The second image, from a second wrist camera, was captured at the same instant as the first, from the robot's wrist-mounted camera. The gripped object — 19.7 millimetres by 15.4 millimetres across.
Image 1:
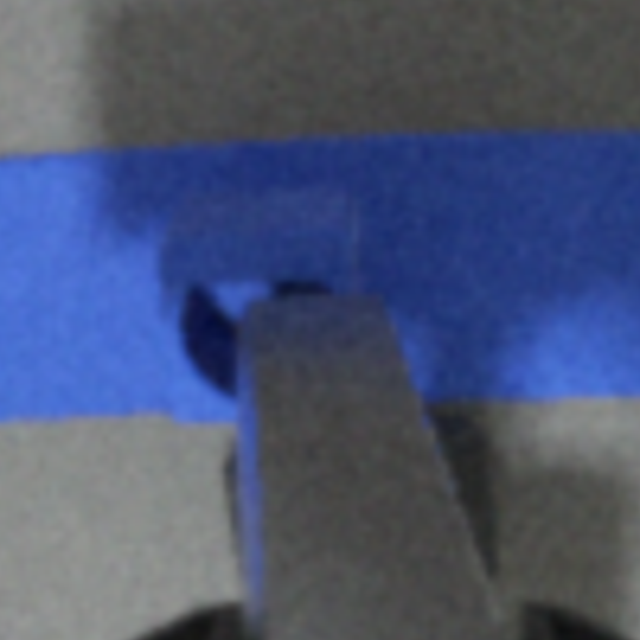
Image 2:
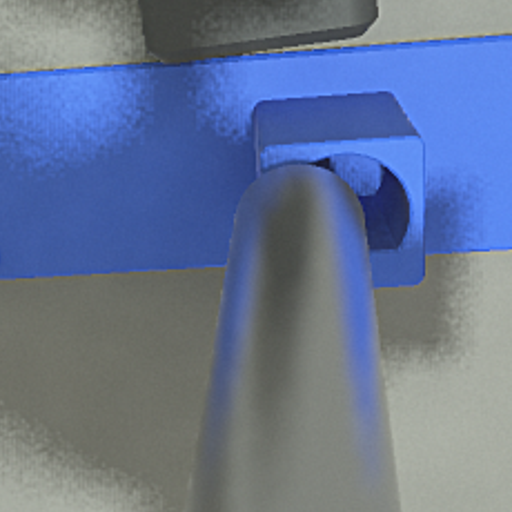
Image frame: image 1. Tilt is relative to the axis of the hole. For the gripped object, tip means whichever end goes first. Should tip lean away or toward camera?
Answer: toward
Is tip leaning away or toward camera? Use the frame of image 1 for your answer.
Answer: away
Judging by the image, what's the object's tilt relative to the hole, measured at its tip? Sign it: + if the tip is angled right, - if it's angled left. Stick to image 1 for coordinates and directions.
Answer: -5°
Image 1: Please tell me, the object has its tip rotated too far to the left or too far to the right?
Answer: Too far to the left.
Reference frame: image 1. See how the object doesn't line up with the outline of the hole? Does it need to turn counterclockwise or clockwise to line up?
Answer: counterclockwise
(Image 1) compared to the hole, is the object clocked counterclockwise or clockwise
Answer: clockwise
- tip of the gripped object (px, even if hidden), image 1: (314, 336)
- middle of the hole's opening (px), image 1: (259, 328)
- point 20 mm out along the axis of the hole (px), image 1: (247, 376)
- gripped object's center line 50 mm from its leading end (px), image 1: (339, 473)
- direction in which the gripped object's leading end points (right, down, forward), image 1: [-0.09, -0.43, 0.90]
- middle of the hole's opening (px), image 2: (344, 218)
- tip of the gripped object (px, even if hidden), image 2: (299, 222)
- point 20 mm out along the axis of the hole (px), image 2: (361, 269)
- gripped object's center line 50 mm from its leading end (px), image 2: (295, 391)
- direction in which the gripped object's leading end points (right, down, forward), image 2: [0.15, -0.38, 0.91]
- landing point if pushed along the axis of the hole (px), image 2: (297, 216)
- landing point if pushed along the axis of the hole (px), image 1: (315, 331)
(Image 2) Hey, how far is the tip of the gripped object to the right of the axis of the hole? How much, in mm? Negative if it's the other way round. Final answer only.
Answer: -7
